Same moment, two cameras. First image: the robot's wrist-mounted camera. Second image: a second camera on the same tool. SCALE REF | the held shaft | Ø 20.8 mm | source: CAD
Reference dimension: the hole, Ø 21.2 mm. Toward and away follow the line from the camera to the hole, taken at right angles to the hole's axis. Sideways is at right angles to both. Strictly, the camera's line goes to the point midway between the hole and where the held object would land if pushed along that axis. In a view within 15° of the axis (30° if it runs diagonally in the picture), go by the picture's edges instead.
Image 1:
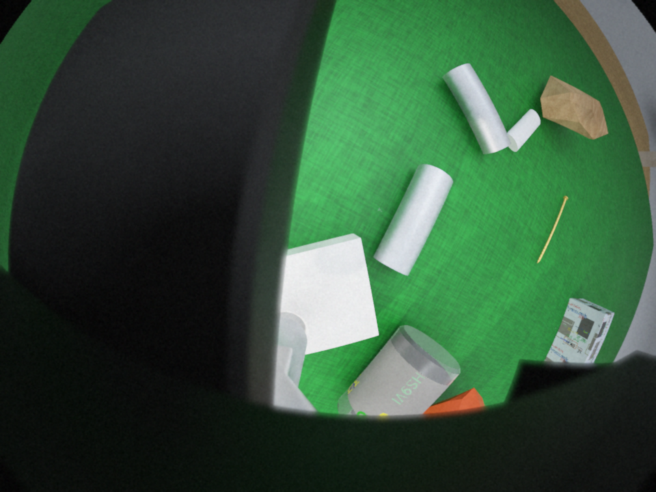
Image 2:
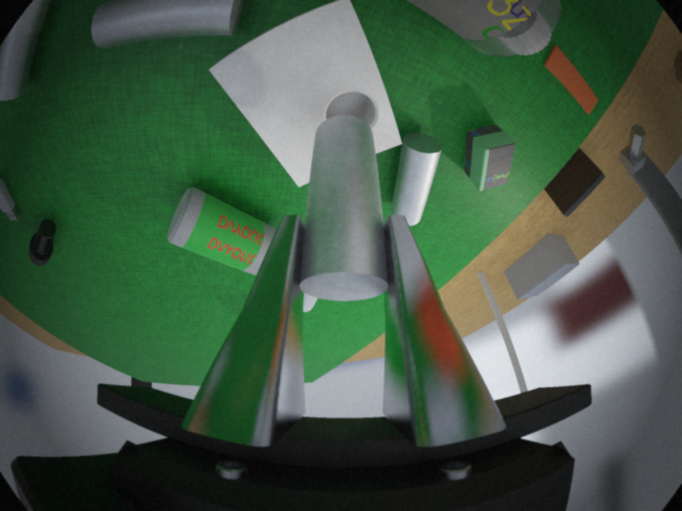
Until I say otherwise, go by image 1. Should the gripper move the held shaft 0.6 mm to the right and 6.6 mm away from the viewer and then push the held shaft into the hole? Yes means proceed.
No. Swing the held shaft's back end 8 degrees to the right and 10 degrees away from the viewer, pivoting on its tip. Then make that move, and push it straight in.
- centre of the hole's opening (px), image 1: (285, 331)
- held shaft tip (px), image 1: (283, 340)
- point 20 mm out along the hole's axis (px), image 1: (283, 353)
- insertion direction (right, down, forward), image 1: [-0.12, -0.19, 0.97]
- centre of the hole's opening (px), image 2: (351, 115)
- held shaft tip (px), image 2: (344, 138)
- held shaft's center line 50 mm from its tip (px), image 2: (343, 269)
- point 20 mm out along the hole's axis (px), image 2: (363, 137)
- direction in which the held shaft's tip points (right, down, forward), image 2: [0.00, -0.90, 0.43]
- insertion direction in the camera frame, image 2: [-0.18, -0.82, 0.54]
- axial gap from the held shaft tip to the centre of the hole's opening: 18.9 mm
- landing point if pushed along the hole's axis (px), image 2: (335, 117)
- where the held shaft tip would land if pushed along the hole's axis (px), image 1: (285, 319)
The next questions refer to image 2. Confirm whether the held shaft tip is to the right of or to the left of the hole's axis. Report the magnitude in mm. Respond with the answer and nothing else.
left, 6.3 mm
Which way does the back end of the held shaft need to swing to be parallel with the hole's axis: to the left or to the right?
right
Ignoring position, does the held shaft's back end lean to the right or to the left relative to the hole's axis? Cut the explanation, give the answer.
left
